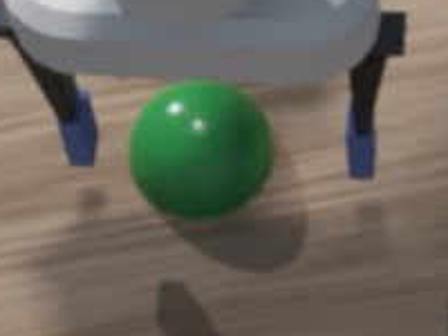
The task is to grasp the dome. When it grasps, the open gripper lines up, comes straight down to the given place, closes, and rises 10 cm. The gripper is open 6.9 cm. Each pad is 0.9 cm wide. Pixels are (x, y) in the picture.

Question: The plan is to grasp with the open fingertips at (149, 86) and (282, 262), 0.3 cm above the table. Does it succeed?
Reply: Yes.
